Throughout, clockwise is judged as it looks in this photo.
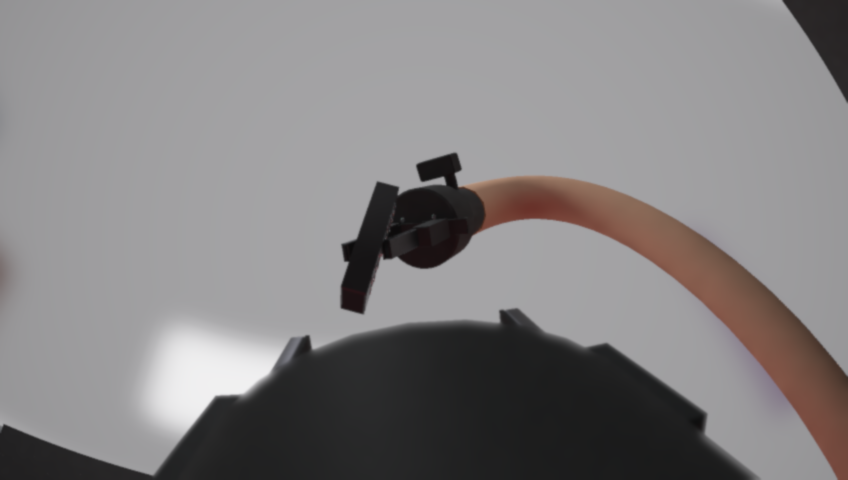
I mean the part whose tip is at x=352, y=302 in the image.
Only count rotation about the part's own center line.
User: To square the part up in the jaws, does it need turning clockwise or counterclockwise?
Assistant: Counterclockwise
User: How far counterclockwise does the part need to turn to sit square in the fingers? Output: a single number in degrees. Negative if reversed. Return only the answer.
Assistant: 31
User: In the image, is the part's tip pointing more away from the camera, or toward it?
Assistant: Toward
